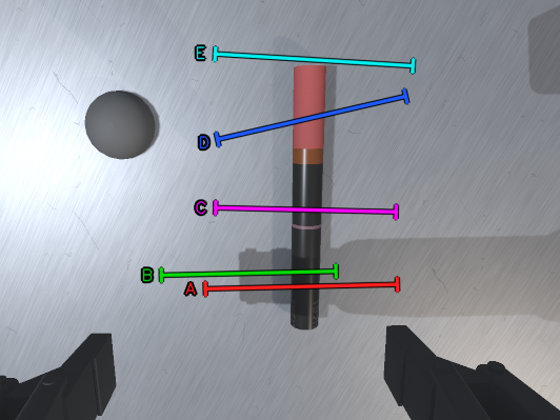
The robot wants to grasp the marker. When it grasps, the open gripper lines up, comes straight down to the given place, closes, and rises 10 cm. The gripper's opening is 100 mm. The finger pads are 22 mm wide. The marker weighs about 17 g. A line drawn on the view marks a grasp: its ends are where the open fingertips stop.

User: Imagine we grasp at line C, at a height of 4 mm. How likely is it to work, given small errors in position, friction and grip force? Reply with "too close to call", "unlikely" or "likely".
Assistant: likely
